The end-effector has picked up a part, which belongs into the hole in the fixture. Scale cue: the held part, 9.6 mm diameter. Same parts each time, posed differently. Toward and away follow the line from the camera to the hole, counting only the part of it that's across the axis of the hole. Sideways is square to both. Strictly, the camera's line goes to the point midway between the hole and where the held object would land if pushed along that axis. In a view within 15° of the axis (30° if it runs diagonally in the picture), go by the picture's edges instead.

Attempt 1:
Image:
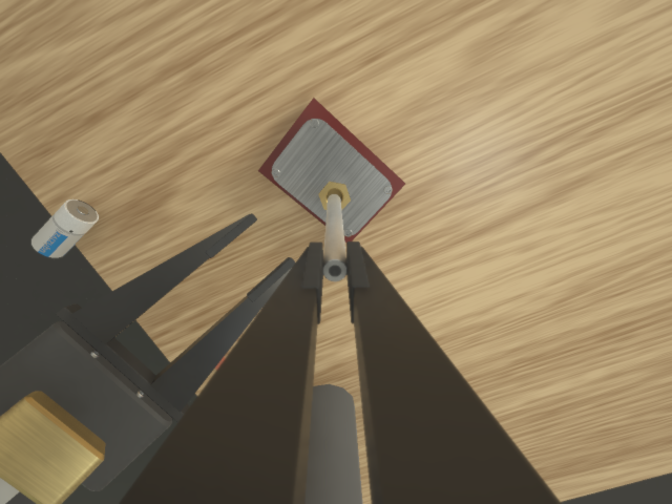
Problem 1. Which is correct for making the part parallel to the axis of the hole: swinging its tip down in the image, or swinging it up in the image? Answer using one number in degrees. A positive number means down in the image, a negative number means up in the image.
0.0

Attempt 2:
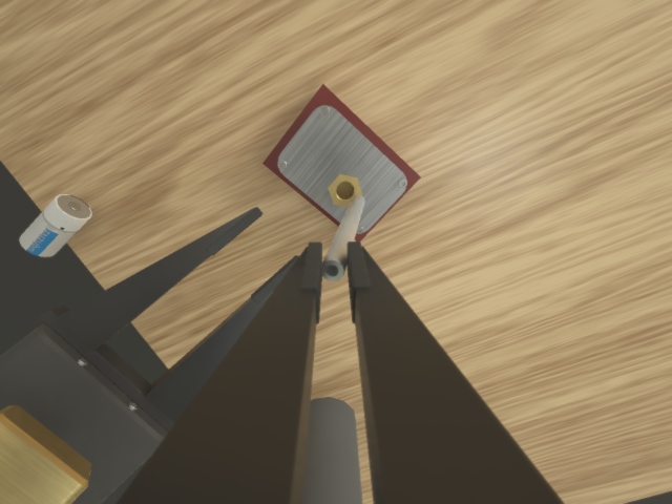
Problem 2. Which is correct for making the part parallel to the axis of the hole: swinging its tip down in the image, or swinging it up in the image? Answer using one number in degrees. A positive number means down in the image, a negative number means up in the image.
0.5

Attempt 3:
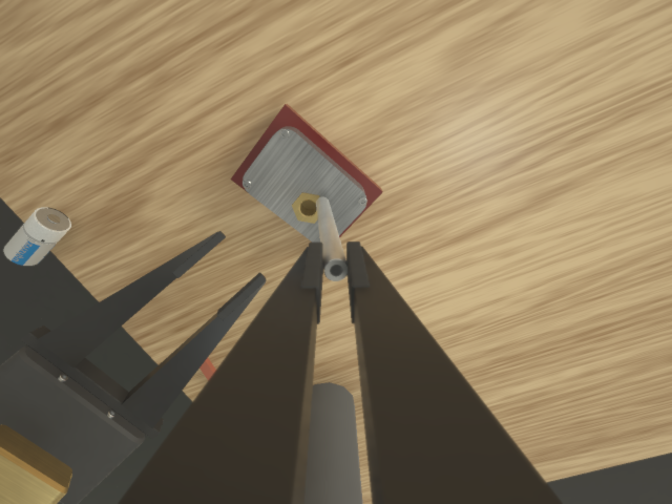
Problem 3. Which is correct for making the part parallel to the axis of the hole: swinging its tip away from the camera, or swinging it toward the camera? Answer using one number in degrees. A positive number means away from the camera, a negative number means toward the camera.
-6.0

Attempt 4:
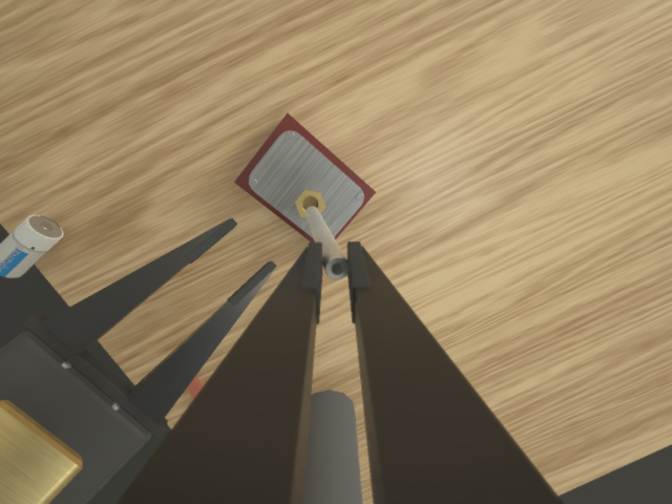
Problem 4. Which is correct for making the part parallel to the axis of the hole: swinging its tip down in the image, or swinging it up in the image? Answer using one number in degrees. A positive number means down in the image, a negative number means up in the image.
0.7

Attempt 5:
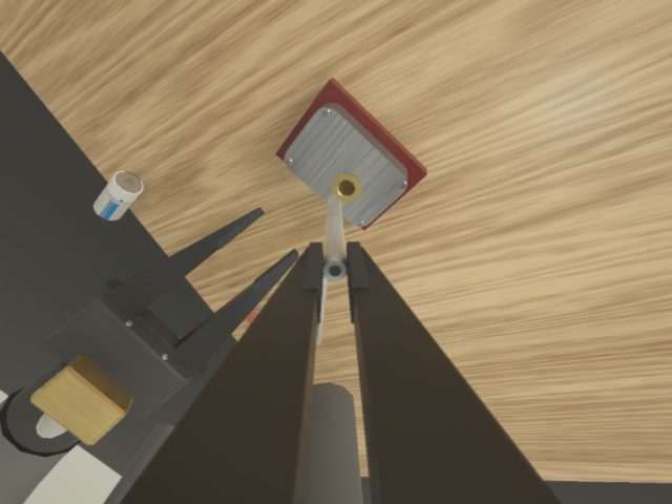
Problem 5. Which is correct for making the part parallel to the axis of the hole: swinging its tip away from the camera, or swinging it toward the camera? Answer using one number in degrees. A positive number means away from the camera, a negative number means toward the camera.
-15.8

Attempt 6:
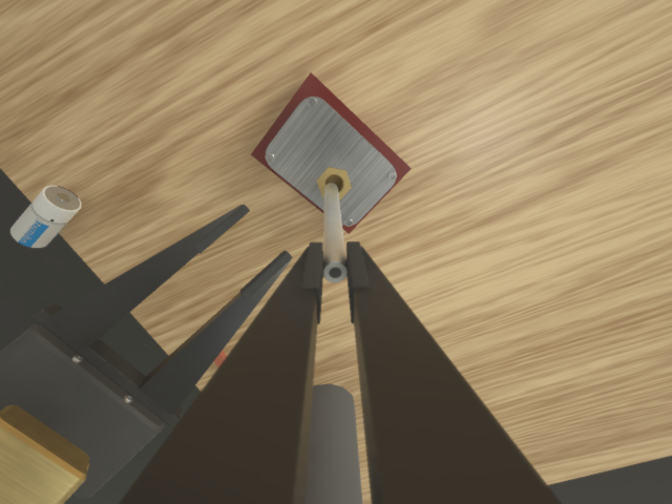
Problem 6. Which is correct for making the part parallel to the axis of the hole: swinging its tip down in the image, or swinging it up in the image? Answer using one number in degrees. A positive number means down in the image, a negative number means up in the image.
0.3

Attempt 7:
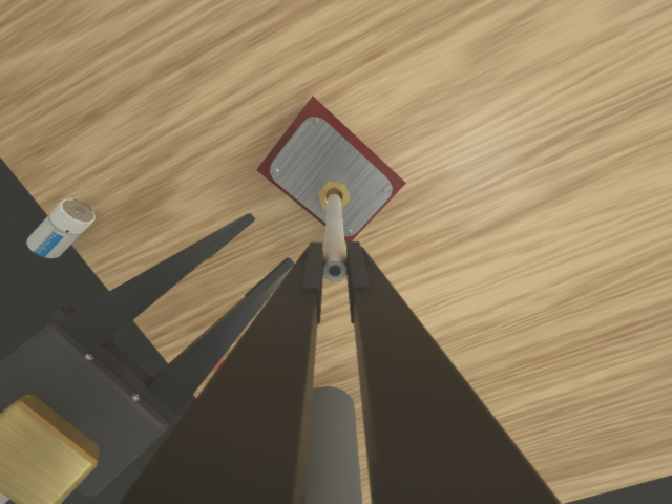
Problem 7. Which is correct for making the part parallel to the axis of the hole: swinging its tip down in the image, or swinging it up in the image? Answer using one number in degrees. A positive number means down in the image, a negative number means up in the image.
0.0

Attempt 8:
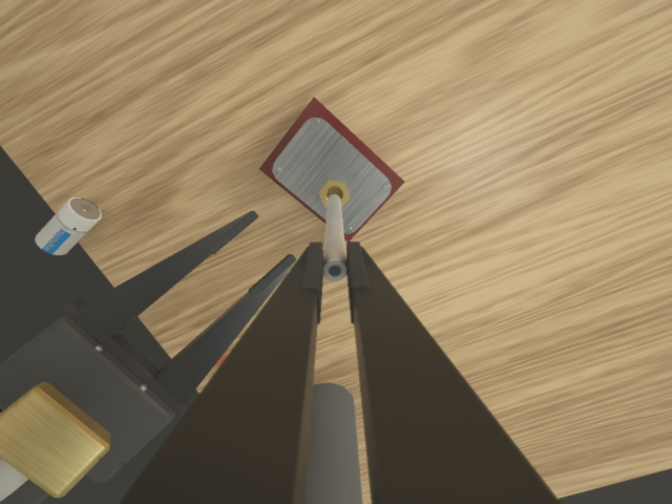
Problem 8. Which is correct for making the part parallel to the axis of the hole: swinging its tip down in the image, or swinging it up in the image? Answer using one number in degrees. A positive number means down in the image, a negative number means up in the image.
0.0
